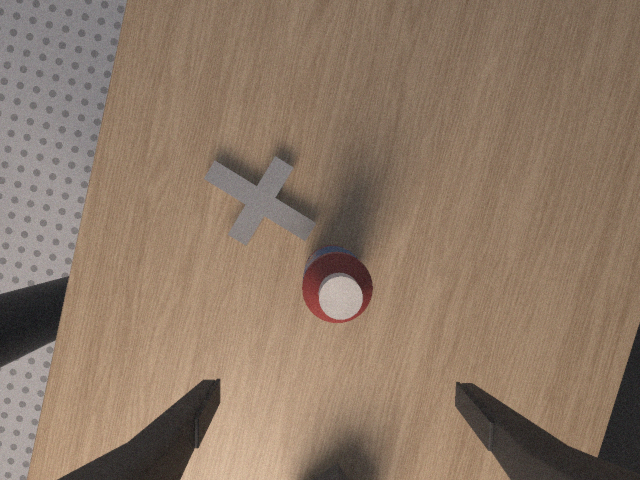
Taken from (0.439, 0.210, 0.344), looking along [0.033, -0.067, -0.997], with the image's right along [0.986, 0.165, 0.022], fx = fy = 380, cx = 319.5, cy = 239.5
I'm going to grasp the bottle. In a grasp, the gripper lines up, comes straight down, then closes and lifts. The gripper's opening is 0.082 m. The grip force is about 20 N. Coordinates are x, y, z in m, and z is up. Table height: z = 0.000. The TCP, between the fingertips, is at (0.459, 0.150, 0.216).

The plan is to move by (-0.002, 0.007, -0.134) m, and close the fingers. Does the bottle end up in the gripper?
Yes

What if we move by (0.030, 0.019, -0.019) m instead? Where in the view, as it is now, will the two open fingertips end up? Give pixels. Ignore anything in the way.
(314, 333) and (518, 337)

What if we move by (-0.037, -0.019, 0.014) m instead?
(82, 452) and (347, 455)

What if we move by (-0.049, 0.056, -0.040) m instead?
(150, 207) and (338, 212)

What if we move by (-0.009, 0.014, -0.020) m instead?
(215, 330) and (420, 334)

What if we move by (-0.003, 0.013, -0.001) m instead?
(219, 352) and (453, 356)
